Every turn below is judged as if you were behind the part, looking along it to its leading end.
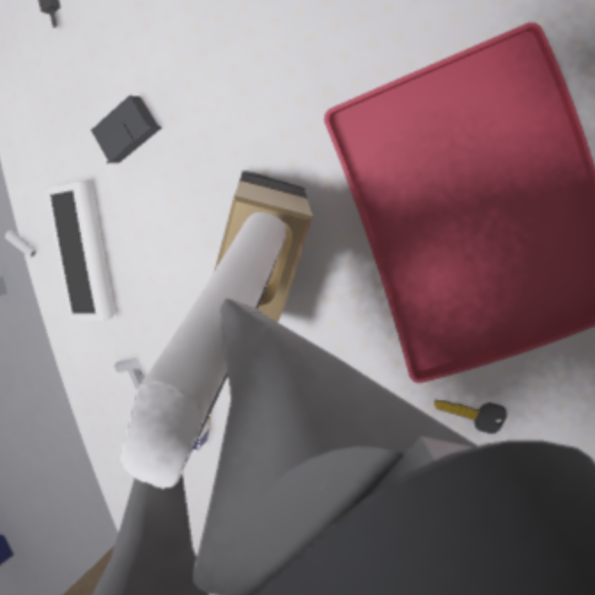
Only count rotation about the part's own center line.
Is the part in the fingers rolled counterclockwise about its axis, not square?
yes
